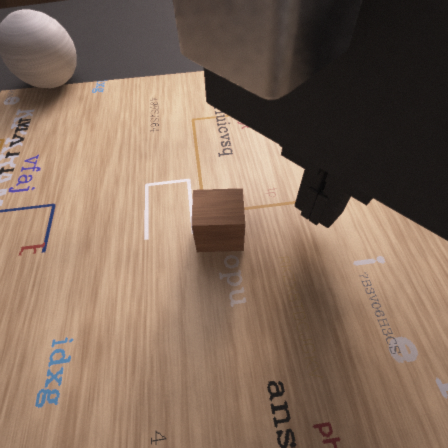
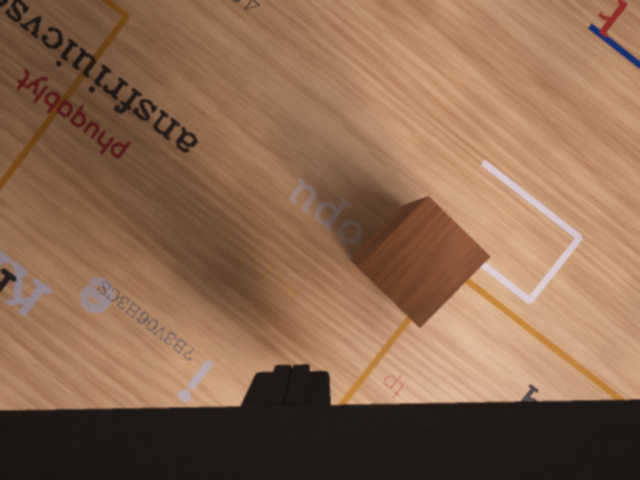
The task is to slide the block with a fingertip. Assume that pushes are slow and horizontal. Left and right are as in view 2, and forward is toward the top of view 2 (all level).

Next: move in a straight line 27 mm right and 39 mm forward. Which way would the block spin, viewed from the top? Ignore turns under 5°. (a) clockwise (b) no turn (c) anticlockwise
a
